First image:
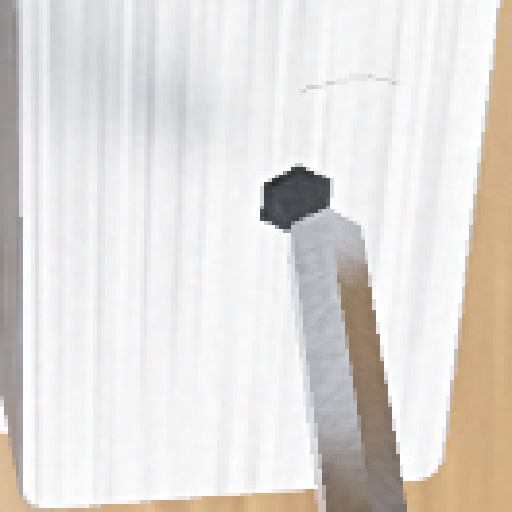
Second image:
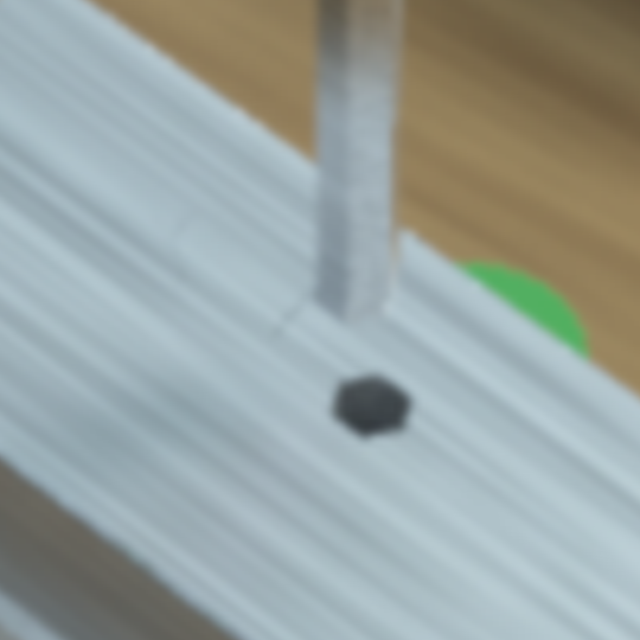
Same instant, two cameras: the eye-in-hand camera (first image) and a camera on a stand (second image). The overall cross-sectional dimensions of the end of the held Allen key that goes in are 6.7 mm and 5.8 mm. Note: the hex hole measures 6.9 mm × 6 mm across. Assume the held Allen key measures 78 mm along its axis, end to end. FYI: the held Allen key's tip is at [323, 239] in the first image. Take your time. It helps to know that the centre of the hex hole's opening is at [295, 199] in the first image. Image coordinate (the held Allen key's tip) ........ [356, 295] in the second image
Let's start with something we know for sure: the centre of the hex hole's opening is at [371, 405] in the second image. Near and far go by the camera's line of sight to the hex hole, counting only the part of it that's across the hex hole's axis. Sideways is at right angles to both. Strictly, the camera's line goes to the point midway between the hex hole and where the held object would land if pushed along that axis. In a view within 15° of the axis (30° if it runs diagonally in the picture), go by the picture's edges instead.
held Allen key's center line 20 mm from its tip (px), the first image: [344, 387]
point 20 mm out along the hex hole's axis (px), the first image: [345, 330]
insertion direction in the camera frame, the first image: [-0.12, -0.66, 0.74]
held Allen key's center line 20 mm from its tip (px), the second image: [358, 136]
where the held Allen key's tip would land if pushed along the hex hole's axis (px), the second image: [347, 387]
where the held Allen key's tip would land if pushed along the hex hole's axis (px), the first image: [298, 173]

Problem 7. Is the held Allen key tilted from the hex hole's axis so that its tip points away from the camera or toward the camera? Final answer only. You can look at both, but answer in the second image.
away

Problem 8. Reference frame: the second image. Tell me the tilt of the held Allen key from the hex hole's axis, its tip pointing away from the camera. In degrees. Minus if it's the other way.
7

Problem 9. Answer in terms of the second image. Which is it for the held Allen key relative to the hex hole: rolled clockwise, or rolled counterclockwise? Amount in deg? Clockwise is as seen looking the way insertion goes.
0°

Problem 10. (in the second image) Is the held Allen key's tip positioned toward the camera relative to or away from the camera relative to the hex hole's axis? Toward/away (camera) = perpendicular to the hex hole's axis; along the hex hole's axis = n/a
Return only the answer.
away

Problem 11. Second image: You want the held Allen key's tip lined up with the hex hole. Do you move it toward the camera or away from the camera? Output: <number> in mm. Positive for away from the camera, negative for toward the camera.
-1.6
